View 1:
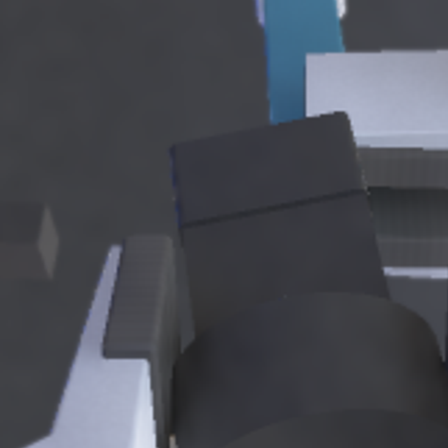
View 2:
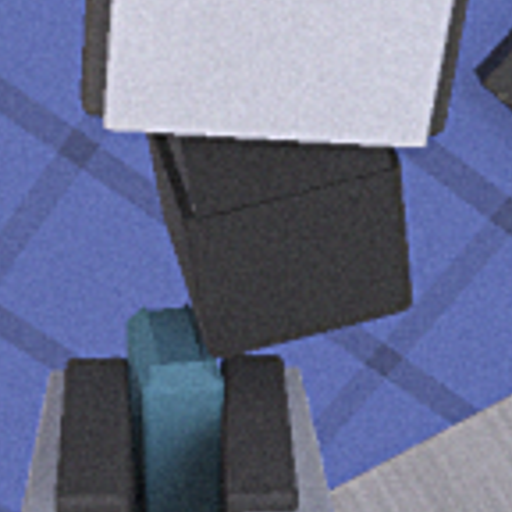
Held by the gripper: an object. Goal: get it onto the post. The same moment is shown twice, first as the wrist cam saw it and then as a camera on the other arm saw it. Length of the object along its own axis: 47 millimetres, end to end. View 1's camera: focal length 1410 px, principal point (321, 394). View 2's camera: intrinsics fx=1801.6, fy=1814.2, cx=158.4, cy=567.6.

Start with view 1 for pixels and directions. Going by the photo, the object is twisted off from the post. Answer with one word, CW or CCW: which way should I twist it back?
CW
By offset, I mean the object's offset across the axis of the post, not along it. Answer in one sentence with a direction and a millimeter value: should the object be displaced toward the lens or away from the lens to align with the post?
It should be displaced 10.0 mm away from the lens.
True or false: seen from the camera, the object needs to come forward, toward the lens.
False
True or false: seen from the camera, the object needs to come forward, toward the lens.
False
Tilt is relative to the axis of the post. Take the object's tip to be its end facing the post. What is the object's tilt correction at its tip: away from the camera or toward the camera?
The tip needs 10° away from the camera.
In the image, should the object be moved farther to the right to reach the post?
Yes
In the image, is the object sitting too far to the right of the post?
No
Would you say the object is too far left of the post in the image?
Yes
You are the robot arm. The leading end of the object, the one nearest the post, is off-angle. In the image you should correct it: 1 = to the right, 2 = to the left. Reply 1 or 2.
1
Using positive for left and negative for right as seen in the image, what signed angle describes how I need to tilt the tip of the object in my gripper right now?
-5°
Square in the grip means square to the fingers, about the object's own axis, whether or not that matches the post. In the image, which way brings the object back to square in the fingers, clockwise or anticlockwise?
clockwise
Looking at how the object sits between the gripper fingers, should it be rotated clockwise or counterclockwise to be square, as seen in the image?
Clockwise
